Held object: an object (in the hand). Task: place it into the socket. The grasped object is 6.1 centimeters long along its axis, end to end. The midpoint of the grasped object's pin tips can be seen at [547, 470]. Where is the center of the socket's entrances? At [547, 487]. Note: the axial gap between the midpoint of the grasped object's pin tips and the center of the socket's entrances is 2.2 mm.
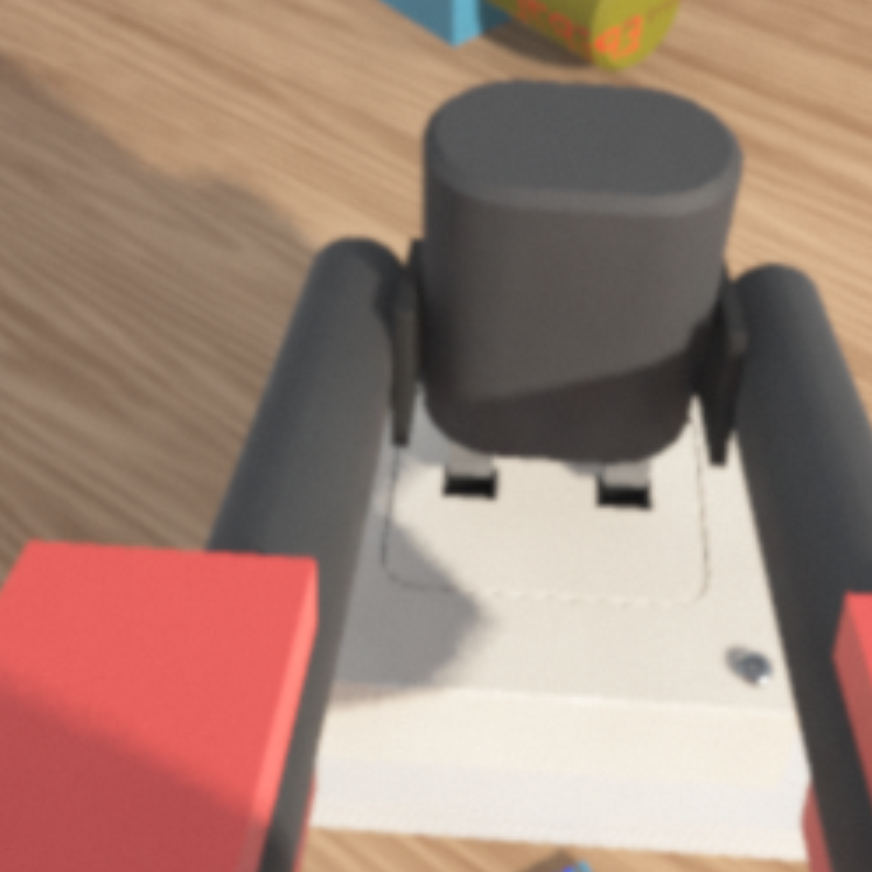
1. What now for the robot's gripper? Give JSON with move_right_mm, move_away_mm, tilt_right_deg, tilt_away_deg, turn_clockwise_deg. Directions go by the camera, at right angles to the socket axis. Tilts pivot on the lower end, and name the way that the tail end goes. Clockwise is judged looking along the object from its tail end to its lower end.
{"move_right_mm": 0.2, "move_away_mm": -1.2, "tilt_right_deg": 0, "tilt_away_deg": 1, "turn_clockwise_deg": 0}
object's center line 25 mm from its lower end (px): [560, 352]
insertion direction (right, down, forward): [-0.05, 0.78, 0.63]
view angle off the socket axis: 37°
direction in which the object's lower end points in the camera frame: [-0.05, 0.77, 0.64]
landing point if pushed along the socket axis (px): [546, 480]
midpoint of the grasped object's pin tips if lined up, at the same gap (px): [548, 478]
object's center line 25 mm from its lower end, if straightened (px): [560, 350]
